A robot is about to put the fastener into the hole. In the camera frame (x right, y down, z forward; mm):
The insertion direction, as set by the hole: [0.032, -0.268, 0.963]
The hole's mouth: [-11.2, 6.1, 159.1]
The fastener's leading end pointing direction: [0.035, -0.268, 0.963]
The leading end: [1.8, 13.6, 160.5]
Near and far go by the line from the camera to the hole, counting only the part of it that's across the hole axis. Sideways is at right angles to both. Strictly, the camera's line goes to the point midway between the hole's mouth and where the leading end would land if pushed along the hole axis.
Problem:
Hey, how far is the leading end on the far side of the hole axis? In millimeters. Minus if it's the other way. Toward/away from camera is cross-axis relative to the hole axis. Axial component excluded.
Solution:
+5.1
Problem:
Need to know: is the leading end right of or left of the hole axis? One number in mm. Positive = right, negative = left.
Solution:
+14.1
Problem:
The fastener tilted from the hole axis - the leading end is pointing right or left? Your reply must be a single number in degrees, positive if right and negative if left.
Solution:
0
